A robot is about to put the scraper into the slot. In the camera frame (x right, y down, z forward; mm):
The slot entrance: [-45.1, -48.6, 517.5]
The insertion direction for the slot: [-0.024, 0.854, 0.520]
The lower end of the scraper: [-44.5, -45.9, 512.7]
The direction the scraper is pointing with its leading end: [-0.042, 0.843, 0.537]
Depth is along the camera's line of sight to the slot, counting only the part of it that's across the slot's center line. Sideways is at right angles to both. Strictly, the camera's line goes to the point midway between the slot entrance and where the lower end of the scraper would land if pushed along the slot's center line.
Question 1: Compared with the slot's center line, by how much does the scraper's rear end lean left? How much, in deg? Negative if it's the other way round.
-1
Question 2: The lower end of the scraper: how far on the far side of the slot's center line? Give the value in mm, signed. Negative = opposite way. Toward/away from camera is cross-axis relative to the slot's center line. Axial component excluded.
-5.5
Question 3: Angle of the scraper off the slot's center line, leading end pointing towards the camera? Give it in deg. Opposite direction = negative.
-1
